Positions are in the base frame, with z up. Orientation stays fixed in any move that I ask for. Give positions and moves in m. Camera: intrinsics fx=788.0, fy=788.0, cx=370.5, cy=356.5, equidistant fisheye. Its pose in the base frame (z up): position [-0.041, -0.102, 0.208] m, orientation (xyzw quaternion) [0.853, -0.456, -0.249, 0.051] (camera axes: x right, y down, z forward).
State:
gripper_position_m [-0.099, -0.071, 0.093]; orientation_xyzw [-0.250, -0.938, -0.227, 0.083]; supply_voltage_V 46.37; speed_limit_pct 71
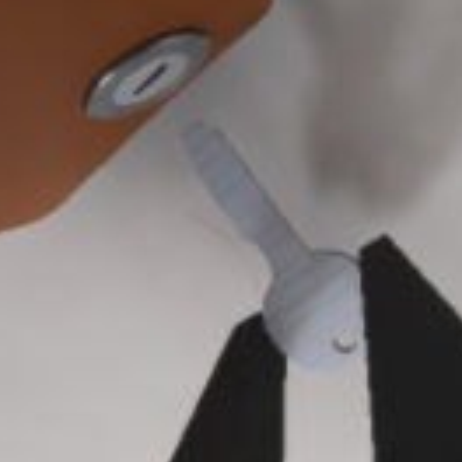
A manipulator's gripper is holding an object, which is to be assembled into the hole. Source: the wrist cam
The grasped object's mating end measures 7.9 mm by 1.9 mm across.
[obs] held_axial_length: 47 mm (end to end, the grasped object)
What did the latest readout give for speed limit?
71%
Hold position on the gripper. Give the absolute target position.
[-0.099, -0.071, 0.093]
